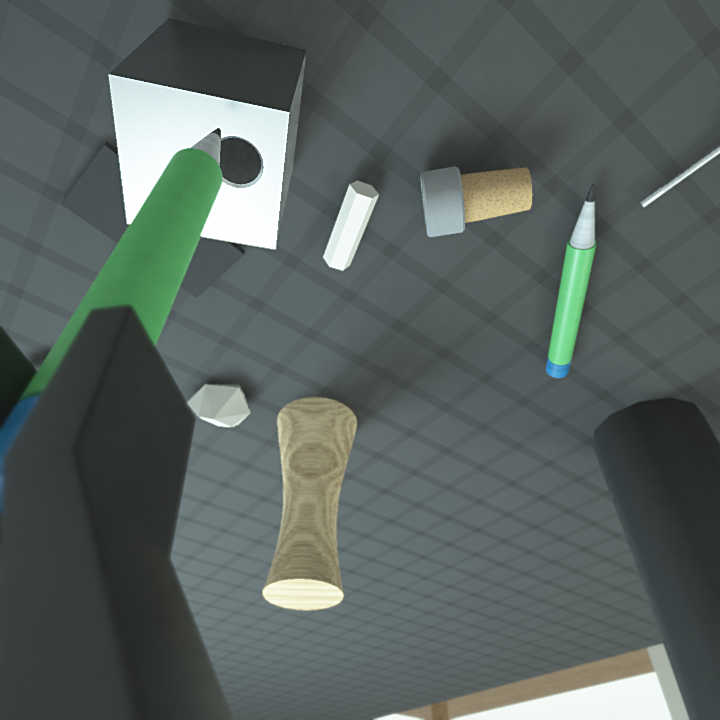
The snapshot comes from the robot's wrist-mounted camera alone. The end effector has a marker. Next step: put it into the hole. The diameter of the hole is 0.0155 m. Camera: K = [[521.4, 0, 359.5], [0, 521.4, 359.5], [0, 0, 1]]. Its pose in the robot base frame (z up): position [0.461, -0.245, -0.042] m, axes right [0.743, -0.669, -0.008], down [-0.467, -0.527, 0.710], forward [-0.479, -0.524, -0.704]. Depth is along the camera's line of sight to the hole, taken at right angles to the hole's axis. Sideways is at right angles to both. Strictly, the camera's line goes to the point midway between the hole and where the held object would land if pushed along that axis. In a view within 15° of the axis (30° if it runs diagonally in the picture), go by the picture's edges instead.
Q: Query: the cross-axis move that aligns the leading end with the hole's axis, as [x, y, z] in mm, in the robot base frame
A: [-8.3, -11.3, 0.0]

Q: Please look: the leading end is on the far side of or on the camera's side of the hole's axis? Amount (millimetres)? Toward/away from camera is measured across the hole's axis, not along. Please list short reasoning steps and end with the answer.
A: Leading end at [218, 130], hole at [236, 163]
Gap along the axis ≈ 9.1 mm
Pushed straight in, it lands at [224, 118]
Its miss has a component of 33.2 px towards the camera
Scale that way ≈ 2.97 px/mm
Offset = 33.2 / 2.97 = 11.2 mm
Answer: camera's side, 11.2 mm

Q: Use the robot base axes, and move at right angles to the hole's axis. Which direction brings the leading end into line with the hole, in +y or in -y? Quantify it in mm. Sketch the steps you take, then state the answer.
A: Move right ≈ 8.5 mm, along [0.28, -0.96, 0.00]
Move away from the camera ≈ 11.2 mm, along [-0.96, -0.28, 0.00]
y: 8.5 × -0.96 + 11.2 × -0.28 = -11.3 mm
Answer: -y, 11.3 mm

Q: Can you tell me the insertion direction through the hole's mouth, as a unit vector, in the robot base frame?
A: [0.00, 0.00, -1.00]

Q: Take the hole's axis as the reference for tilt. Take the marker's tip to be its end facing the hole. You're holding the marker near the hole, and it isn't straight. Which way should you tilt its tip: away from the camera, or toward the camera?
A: toward

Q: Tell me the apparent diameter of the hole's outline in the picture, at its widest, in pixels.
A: 52 px

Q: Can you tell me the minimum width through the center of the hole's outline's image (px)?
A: 43 px

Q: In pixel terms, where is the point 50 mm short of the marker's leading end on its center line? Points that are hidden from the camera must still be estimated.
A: [176, 212]

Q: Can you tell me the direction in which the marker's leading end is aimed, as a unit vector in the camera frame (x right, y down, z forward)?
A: [-0.01, -0.69, 0.73]

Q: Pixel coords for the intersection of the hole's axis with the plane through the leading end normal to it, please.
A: [231, 175]
